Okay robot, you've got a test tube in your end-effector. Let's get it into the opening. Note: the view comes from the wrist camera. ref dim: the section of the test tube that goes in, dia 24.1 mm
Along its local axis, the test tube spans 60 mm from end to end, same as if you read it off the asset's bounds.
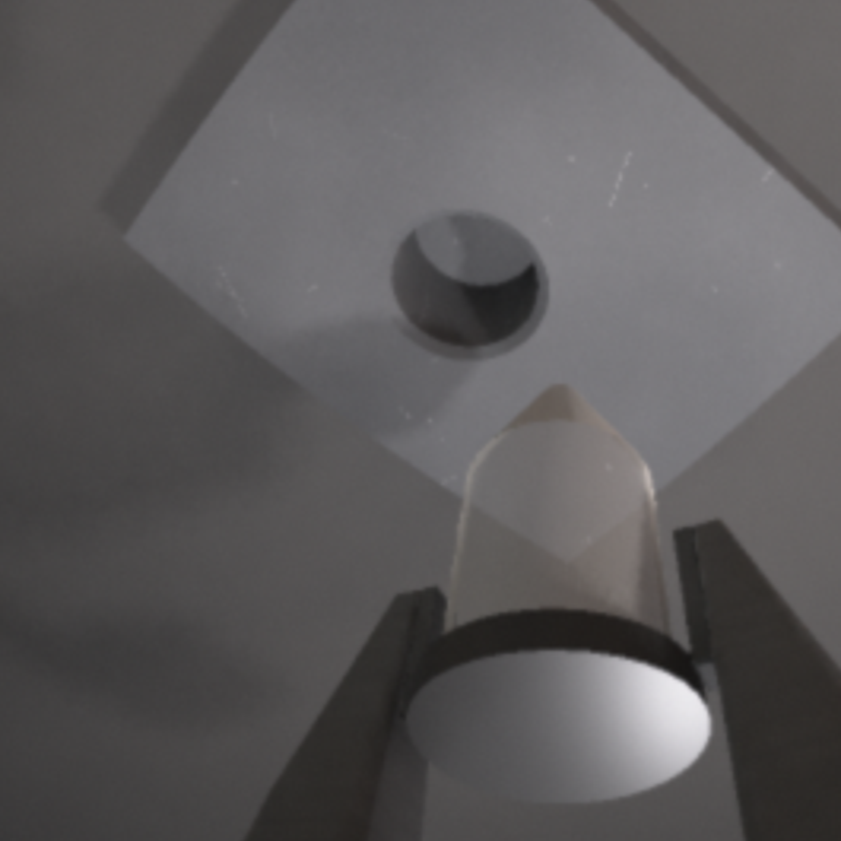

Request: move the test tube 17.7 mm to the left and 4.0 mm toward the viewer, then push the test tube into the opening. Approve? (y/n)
Yes. It's already straight, so go ahead.

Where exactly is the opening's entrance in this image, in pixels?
(463, 288)

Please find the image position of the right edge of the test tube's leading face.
(580, 402)

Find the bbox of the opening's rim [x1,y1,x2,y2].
[389, 219, 538, 352]

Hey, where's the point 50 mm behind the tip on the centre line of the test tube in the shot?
(558, 662)

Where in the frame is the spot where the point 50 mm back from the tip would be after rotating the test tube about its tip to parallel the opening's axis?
(558, 662)

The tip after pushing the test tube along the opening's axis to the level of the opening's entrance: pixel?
(561, 322)
